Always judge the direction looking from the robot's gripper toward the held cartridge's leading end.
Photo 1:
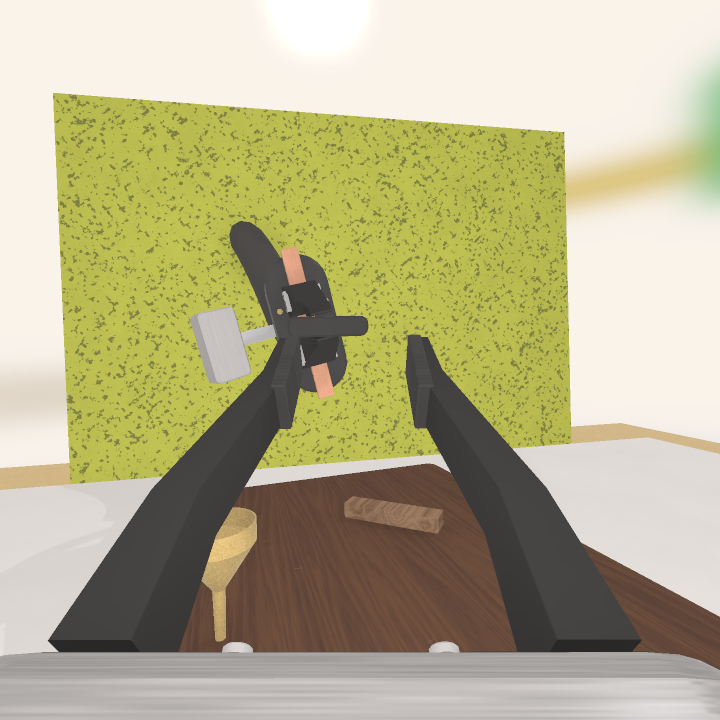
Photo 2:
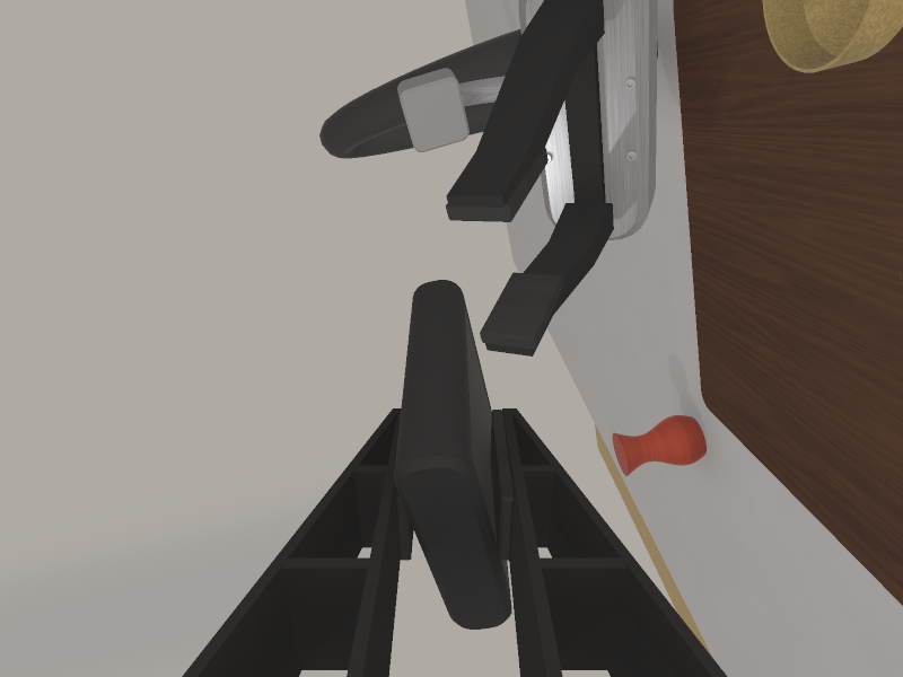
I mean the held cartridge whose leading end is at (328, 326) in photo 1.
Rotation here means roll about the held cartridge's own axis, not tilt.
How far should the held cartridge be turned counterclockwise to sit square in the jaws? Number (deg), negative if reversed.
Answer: -12.5
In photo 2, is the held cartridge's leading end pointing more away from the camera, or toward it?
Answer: away
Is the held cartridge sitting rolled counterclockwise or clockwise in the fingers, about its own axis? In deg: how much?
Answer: counterclockwise, 12.5°
